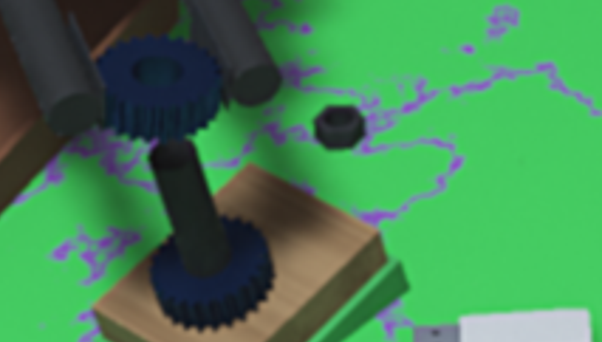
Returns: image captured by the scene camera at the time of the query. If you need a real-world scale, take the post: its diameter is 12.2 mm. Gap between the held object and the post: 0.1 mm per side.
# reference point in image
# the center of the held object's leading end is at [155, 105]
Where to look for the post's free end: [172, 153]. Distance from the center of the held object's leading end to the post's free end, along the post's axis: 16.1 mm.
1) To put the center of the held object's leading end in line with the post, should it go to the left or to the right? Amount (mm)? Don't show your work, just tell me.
0.0 mm

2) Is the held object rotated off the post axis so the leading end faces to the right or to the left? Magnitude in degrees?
Left, 17°

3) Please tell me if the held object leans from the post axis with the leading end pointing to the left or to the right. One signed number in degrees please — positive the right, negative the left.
-17

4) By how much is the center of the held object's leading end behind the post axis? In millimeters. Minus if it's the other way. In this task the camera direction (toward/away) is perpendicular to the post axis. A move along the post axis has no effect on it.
0.1

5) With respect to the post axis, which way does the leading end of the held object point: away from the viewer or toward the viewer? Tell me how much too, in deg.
Toward, 3°

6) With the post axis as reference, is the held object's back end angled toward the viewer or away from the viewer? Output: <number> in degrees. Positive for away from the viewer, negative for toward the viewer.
3

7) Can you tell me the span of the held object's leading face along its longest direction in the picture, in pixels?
116 px

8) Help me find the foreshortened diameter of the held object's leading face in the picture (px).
68 px

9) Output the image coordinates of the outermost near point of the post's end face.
[177, 169]

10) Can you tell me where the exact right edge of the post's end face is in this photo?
[196, 144]

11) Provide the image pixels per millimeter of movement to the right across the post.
4.2

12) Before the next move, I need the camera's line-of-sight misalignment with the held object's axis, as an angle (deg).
54°

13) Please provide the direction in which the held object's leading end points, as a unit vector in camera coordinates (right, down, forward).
[-0.11, 0.87, 0.47]

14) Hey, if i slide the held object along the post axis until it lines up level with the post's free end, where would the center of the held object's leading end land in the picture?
[171, 153]
